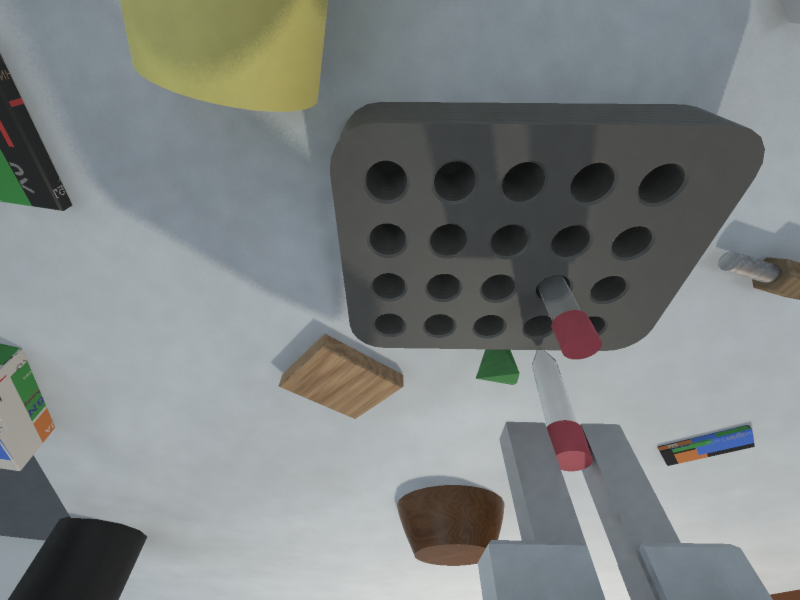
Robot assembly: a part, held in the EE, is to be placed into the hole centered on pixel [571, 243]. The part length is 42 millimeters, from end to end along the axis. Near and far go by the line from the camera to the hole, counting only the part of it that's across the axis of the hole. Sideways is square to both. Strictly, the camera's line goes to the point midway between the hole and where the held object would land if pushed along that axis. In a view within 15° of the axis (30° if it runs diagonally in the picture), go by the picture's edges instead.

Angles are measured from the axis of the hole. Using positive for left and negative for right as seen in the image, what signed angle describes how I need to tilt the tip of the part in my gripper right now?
2.1°
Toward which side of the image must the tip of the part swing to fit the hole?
Left
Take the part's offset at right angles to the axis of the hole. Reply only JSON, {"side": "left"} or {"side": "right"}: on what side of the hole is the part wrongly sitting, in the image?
{"side": "left"}
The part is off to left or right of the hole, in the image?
Left
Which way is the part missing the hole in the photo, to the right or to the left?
It's missing it to the left.
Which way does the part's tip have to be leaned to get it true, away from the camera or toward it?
Toward
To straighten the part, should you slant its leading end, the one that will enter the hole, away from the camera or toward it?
toward
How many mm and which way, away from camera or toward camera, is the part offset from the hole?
39 mm away from the camera.
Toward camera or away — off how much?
39 mm away from the camera.
